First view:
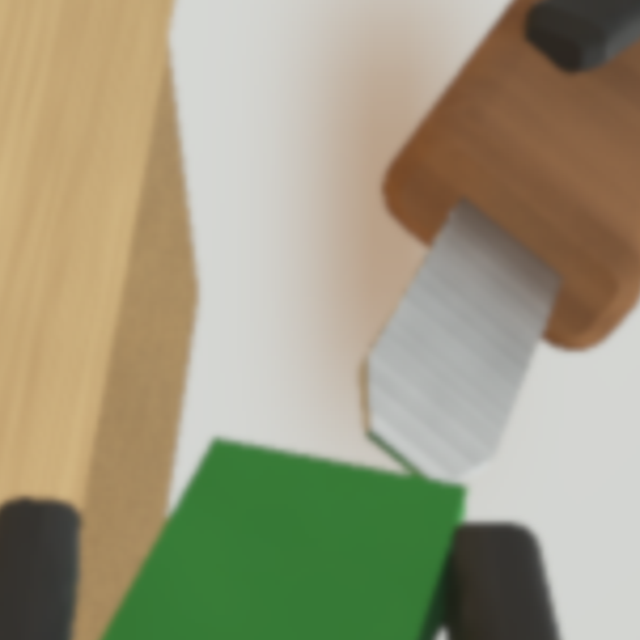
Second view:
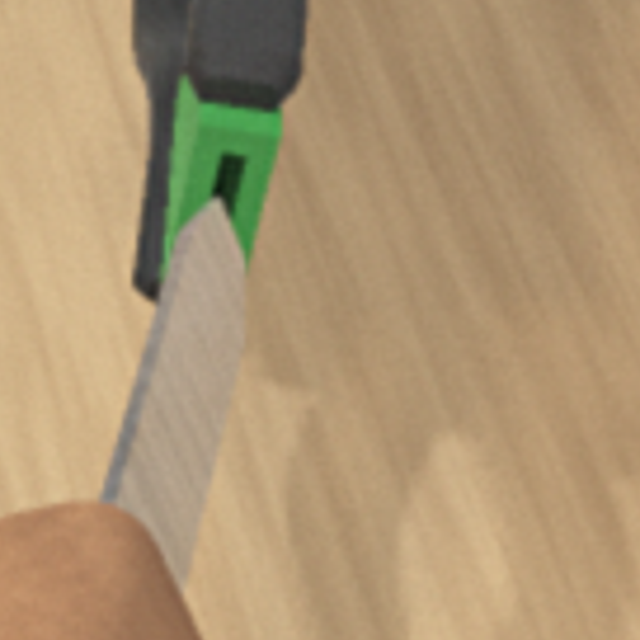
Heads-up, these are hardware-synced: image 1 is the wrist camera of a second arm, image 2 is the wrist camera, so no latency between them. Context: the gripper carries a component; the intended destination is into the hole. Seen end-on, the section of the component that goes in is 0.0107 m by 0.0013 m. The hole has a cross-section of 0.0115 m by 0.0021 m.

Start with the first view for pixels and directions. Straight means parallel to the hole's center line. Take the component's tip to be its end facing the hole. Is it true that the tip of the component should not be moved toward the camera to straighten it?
Yes

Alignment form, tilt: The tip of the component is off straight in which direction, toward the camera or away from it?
The tip is off straight by 6.5° toward the camera.

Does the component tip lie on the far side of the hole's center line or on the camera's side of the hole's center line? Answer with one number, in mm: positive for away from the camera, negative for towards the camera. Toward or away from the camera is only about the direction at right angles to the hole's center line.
-1.0

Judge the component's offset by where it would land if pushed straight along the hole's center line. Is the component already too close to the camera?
Yes

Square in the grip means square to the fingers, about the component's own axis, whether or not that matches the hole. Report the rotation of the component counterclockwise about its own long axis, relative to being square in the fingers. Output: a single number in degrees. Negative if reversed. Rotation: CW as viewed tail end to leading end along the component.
27.7

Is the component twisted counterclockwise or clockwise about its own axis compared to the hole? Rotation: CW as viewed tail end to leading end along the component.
counterclockwise
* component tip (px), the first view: (402, 460)
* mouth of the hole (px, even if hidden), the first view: (335, 505)
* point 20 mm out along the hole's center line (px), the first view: (400, 356)
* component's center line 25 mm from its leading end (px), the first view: (466, 328)
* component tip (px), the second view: (227, 229)
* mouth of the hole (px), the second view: (219, 214)
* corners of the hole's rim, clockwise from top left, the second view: (221, 151), (247, 156), (218, 275), (192, 271)
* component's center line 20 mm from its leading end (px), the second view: (186, 381)
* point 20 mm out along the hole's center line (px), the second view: (211, 367)
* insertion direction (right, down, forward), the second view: [0.17, -0.66, 0.73]
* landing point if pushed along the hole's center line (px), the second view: (230, 184)
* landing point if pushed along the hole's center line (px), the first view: (382, 511)

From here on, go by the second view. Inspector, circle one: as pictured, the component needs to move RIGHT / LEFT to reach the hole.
Left

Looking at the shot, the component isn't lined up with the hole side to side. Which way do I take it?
Left

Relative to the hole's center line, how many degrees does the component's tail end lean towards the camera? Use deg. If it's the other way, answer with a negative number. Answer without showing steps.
1.3

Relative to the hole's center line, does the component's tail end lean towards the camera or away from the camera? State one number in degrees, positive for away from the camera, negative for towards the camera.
-1.3
